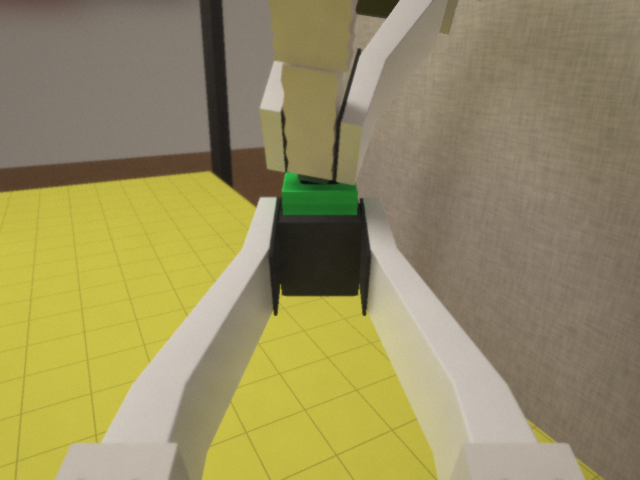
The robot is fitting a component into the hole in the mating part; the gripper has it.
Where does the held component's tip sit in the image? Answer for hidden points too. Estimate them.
[313, 178]

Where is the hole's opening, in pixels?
[319, 181]

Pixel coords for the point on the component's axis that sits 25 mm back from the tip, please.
[313, 113]

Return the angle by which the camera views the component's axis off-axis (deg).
39 degrees

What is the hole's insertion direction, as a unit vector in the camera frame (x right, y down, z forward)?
[0.00, 0.87, 0.49]

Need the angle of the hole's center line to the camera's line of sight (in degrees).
68 degrees

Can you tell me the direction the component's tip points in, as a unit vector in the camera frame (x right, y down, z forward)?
[-0.02, 0.52, 0.86]

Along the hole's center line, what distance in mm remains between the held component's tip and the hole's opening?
1.3 mm

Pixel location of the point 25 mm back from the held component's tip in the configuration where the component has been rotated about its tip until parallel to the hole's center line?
[312, 90]

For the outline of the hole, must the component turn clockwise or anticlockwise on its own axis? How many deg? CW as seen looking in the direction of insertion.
Anticlockwise, 12 degrees

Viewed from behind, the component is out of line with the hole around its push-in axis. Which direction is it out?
Clockwise

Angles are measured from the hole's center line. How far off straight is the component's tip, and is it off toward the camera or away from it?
30°, away from the camera

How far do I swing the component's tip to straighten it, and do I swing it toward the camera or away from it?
30°, toward the camera

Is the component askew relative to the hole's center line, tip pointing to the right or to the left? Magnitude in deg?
Left, 1 degree

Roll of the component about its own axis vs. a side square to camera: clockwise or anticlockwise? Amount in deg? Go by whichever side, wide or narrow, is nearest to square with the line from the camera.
Clockwise, 13 degrees

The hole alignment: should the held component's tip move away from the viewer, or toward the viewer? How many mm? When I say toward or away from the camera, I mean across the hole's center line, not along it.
Away, 1.0 mm

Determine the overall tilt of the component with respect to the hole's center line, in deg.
30 degrees
